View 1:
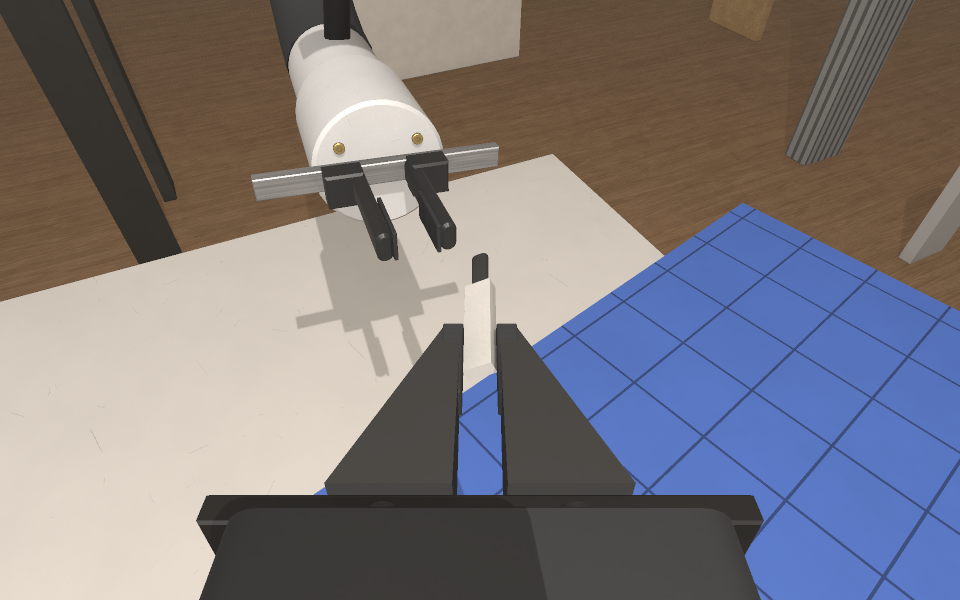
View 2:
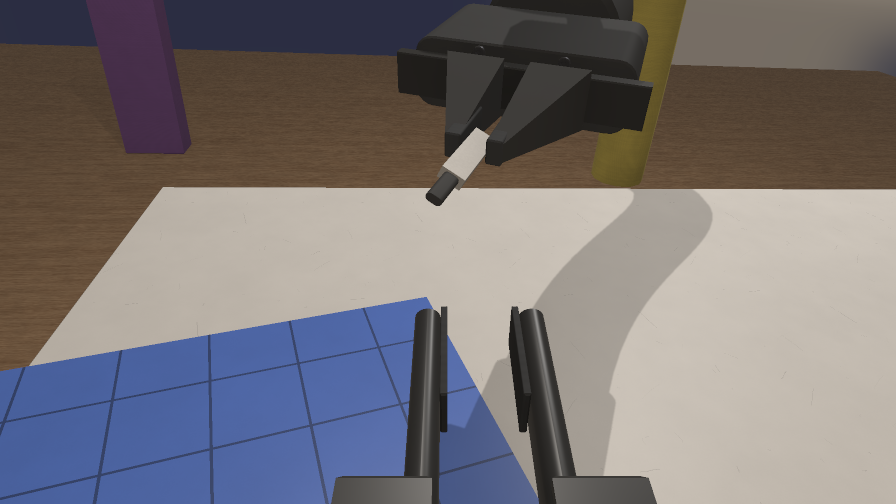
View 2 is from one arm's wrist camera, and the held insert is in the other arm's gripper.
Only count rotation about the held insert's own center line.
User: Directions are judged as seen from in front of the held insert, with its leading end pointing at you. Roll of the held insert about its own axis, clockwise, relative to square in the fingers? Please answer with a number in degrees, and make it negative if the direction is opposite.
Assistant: 25
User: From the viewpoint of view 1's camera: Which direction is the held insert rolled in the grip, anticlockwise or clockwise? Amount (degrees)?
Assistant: anticlockwise, 25 deg
